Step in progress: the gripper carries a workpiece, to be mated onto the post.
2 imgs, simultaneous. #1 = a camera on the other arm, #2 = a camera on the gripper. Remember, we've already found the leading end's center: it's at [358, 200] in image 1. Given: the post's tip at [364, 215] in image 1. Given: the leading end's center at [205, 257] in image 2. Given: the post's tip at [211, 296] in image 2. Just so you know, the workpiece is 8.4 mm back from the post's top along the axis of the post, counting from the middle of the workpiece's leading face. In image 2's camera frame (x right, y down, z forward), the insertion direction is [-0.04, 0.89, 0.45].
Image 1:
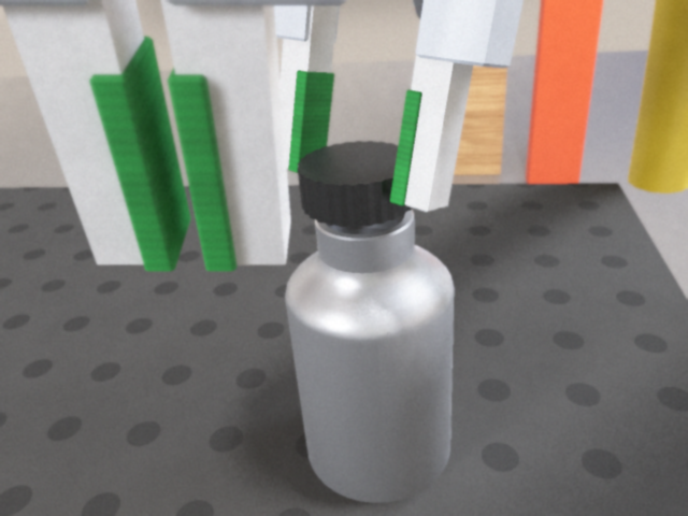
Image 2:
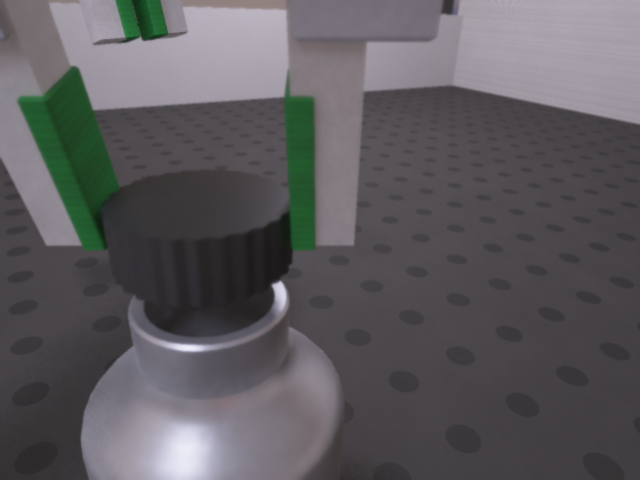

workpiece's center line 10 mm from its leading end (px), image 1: [357, 175]
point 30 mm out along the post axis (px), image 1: [359, 140]
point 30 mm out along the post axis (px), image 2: [201, 180]
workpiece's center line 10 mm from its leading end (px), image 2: [202, 220]
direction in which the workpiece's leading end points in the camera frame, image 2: [-0.04, 0.89, 0.45]
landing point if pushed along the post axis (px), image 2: [208, 286]
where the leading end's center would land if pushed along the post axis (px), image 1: [360, 220]

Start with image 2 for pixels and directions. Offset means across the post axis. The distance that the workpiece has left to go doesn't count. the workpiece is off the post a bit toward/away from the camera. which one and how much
away, 4.7 mm

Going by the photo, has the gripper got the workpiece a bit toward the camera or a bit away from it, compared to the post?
A bit away from the camera, 4.7 mm.

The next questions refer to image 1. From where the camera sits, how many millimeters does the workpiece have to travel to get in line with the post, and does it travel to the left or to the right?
1.7 mm, to the right

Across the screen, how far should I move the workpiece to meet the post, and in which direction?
1.7 mm to the right
